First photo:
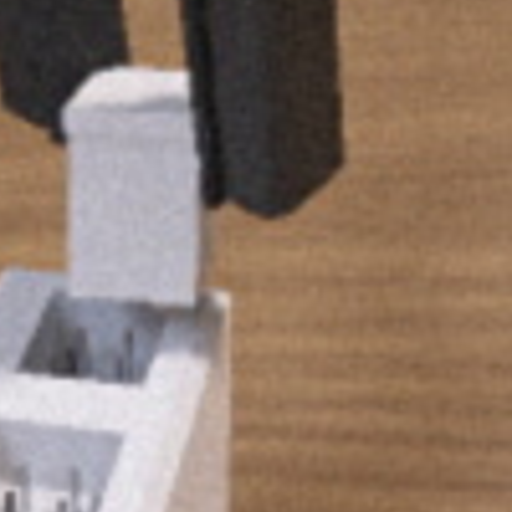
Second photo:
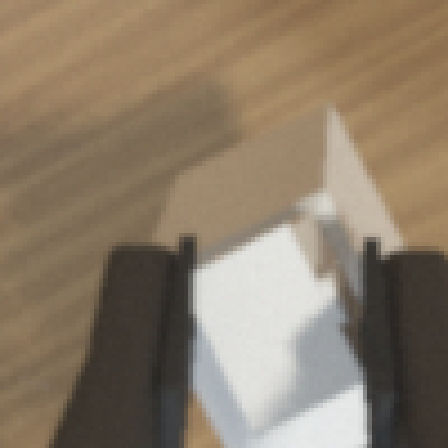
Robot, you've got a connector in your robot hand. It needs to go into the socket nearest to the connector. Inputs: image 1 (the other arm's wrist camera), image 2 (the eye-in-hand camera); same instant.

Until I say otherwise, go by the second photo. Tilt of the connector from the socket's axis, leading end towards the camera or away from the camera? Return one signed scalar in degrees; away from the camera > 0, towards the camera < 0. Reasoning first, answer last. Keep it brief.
Leading end at (297, 295)
10 mm back along its center line: (283, 315)
If it were straight, that would be at (293, 333)
The difference has a component of 15.5 px towards the camera
At about 10.11 px/mm, that's 15.5 / 10.11 = 1.5 mm
Its tail end leans asin(1.5 / 10) = 9° that way, so its leading end points away from the camera
Answer: 9
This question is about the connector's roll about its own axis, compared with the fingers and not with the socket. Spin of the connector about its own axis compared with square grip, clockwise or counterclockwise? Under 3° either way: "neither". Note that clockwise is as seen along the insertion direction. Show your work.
Across its leading end, its midline runs from (265, 232) to (329, 359)
Square in the fingers, that would run from (298, 225) to (296, 366)
So it's rolled about 29° counterclockwise
Answer: Counterclockwise
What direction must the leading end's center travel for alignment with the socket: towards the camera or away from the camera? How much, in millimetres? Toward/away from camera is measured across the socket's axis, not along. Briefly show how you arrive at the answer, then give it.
The second photo: leading end at (297, 295), socket at (288, 334)
The first photo: leading end at (145, 276), socket at (96, 335)
Let g be the gap along the axis, d the offset away from the second photo's camera, and s the offset to the right in the second photo
s ≈ 0.5 mm
In the second photo it looks -3.9 mm out along the axis: 0.37 g + 0.93 d = -3.9
In the first photo it looks 5.2 mm out along the axis: 0.85 g - 0.37 d - 0.38 s = 5.2
Solving: g = 3.8 mm, d = -5.7 mm
Answer: 5.7 mm away
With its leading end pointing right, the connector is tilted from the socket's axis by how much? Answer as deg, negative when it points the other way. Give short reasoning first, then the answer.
Leading end at (297, 295)
10 mm back along its center line: (283, 315)
If it were straight, that would be at (293, 333)
The difference has a component of 12.4 px left
At about 10.44 px/mm, that's 12.4 / 10.44 = 1.2 mm
Its tail end leans asin(1.2 / 10) = 7° that way, so its leading end points right
Answer: 7
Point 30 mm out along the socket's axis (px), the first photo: (89, 19)
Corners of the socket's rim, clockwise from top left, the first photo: (54, 287), (175, 300), (143, 388), (13, 373)
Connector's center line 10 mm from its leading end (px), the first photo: (147, 168)
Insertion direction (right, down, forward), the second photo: [0.05, -0.09, 0.99]
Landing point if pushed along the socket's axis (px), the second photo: (298, 282)
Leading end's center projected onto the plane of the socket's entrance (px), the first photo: (146, 313)
